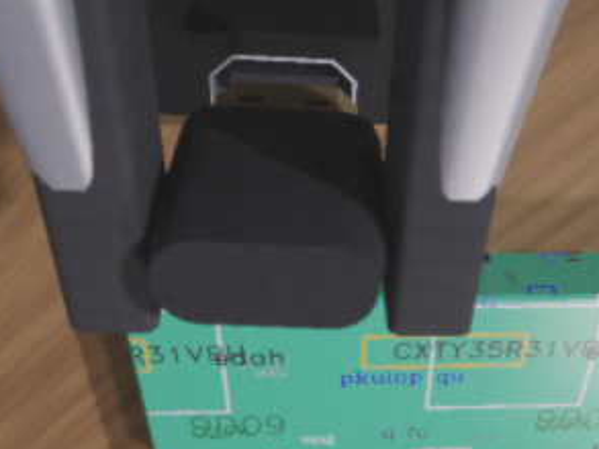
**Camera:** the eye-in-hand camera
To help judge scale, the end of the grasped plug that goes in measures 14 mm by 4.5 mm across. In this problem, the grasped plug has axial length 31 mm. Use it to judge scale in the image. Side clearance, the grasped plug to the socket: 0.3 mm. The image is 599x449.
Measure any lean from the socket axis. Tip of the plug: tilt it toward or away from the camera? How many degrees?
Toward, 3°
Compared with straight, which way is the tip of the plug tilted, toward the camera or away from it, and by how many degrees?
Away from the camera, 3°
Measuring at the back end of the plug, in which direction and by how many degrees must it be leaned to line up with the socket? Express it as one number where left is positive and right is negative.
-2°
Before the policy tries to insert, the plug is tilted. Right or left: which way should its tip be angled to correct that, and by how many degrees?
Left, 2 degrees
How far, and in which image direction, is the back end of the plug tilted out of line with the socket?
2° to the left
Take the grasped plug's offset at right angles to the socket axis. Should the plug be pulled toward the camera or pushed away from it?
pushed
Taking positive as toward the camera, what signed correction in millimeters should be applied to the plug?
-1.2 mm
